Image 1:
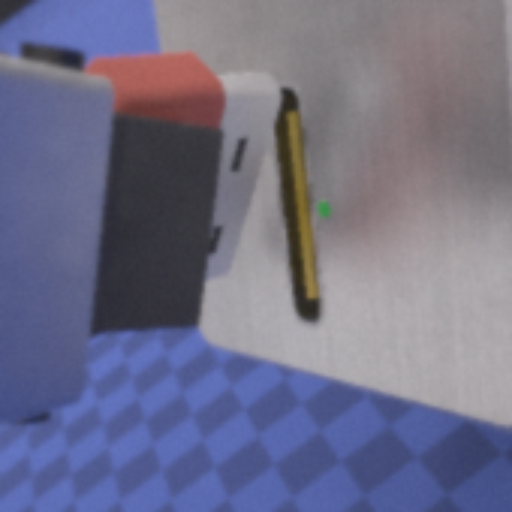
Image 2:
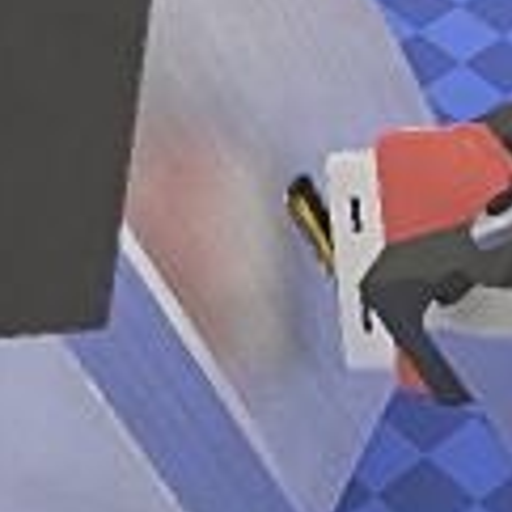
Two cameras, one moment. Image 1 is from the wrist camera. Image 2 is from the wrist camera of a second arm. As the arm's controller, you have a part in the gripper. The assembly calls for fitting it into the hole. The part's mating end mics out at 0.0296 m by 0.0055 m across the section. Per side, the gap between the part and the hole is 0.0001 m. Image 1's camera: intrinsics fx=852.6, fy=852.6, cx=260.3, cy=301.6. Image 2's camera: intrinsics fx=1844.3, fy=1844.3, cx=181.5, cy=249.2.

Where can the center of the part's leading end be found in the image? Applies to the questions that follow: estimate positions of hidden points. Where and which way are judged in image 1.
(243, 181)

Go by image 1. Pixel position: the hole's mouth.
(296, 208)

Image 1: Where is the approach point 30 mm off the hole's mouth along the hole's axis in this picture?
(76, 252)

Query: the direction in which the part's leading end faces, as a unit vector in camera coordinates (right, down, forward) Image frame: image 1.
[0.81, -0.22, 0.55]

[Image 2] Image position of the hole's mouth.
(340, 263)

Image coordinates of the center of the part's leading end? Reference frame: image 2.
(345, 262)

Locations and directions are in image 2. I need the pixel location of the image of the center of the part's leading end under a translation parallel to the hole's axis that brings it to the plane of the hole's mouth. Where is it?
(316, 263)

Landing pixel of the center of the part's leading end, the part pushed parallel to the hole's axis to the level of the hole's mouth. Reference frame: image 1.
(273, 176)

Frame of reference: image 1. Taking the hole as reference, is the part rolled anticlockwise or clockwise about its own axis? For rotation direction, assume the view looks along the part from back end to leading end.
clockwise

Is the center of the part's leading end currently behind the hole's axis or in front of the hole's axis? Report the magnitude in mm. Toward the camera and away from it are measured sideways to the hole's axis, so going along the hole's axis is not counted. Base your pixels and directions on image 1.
3.7 mm behind

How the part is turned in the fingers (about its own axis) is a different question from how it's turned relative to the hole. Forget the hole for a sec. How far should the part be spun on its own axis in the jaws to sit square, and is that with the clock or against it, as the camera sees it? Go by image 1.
30 degrees against the clock

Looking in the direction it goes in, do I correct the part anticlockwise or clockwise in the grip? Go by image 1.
anticlockwise

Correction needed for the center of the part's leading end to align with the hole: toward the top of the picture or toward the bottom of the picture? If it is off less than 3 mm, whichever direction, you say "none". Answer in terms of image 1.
down

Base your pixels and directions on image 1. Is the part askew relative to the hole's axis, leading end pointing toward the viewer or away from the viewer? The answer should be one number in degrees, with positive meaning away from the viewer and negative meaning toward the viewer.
0

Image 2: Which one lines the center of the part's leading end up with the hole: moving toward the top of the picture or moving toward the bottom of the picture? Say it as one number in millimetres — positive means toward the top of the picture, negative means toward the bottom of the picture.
-0.2

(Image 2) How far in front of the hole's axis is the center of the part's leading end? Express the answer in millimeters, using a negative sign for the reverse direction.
5.9

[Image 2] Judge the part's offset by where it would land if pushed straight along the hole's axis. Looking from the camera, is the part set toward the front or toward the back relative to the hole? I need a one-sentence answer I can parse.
It is set toward the front.
